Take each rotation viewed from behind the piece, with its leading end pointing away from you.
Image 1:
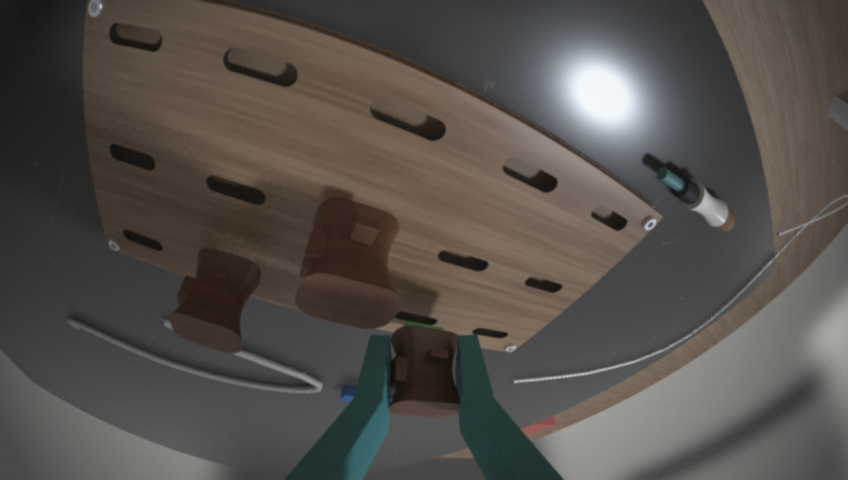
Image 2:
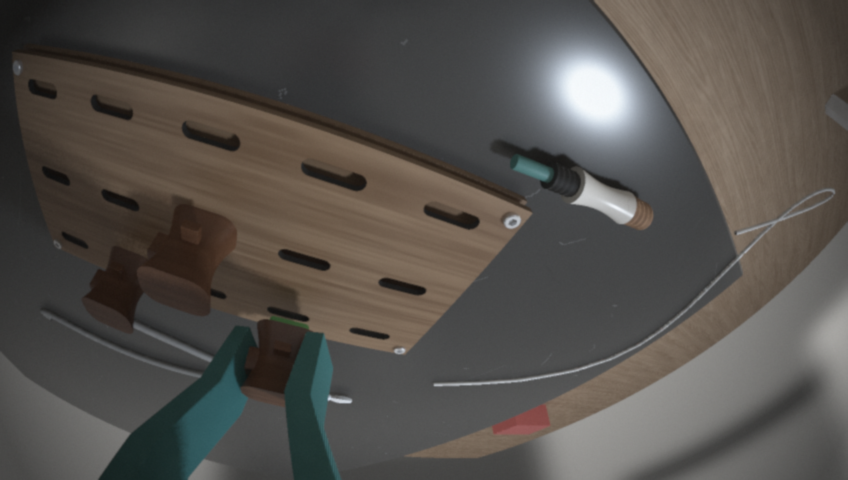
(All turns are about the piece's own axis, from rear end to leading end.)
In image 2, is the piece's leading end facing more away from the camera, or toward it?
Away
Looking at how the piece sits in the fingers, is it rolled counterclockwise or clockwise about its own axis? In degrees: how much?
Clockwise, 22 degrees
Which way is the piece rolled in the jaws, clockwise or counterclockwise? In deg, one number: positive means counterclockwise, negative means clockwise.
-22
